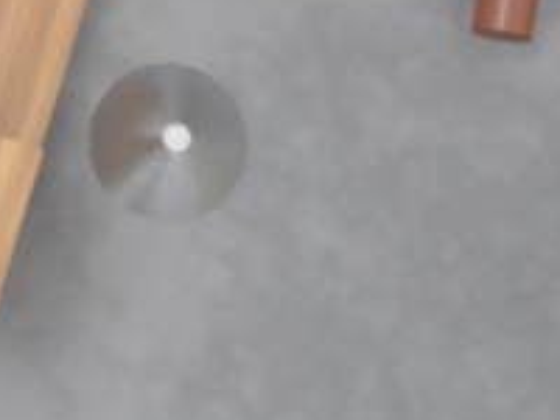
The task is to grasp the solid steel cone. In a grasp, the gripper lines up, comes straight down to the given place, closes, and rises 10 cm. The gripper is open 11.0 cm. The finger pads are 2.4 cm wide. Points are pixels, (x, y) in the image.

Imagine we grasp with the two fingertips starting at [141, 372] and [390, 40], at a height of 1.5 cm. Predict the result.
The fingers miss it, and close on air.
